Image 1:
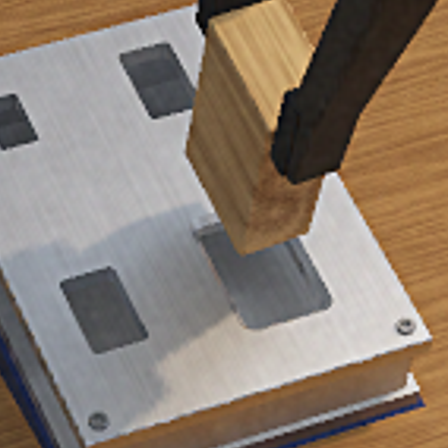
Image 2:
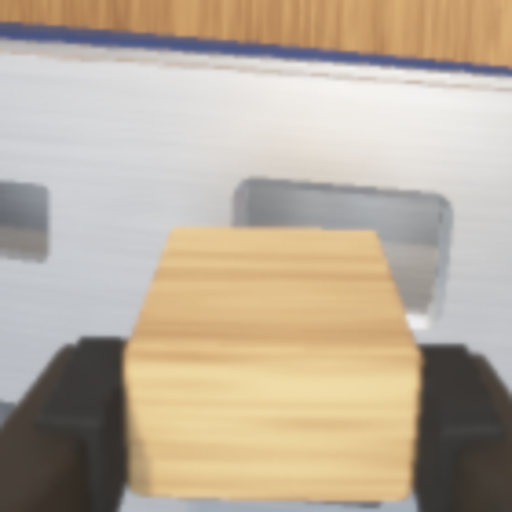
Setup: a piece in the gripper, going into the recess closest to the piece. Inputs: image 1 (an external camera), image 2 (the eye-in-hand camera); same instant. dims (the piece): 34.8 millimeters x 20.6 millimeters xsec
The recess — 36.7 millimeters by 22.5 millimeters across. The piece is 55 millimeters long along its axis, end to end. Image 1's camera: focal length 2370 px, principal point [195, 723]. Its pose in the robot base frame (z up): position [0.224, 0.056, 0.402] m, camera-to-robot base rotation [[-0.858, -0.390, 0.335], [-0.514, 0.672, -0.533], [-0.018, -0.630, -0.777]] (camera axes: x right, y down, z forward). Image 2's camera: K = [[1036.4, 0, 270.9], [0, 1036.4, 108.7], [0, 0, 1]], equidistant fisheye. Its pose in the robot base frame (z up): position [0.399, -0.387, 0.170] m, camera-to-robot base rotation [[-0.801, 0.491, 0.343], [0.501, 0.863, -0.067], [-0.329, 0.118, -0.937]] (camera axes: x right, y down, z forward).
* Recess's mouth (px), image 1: [260, 263]
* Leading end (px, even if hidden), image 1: [246, 192]
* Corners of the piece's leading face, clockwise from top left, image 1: [185, 152], [252, 130], [308, 232], [240, 255]
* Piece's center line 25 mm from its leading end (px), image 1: [259, 135]
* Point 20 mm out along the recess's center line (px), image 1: [267, 213]
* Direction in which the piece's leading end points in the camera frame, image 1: [-0.11, 0.36, 0.92]
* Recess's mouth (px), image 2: [339, 254]
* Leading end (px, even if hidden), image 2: [273, 286]
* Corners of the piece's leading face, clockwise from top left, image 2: [173, 228], [375, 232], [369, 341], [173, 337]
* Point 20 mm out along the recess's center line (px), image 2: [330, 287]
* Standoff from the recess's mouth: 18.2 mm
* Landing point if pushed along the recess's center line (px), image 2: [285, 257]
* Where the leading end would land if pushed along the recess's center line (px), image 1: [240, 237]

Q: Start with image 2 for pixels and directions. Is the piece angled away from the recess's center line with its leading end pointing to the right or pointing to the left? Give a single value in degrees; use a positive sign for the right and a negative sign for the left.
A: -7

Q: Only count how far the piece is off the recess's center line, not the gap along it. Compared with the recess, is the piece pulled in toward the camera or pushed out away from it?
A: Pushed out

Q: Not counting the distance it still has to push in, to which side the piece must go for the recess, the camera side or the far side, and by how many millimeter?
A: To the camera side, 3.7 mm.

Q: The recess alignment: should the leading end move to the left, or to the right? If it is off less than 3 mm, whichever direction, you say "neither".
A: Right

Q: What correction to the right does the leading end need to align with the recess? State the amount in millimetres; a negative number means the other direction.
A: 9.2

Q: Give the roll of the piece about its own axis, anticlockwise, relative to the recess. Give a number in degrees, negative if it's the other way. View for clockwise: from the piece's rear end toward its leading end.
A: 2

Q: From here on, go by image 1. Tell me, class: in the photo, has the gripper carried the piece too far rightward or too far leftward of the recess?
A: It has carried it too far leftward.

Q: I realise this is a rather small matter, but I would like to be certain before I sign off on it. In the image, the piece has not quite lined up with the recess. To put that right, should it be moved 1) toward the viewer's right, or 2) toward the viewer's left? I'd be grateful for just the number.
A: 1
